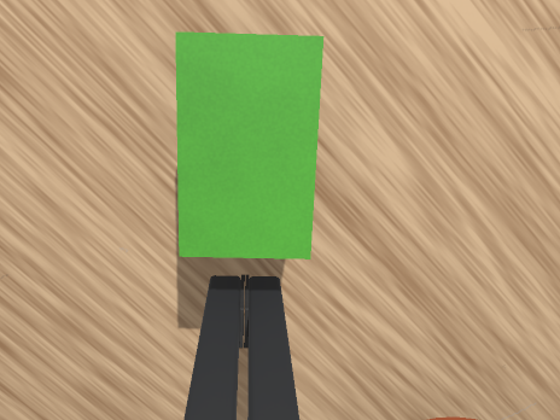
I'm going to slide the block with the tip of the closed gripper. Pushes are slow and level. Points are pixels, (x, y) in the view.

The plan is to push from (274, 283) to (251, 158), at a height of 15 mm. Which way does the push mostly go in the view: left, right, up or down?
up

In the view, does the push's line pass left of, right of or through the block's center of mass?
Through it

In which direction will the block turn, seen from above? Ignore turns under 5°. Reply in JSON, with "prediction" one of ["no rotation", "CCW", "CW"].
{"prediction": "no rotation"}
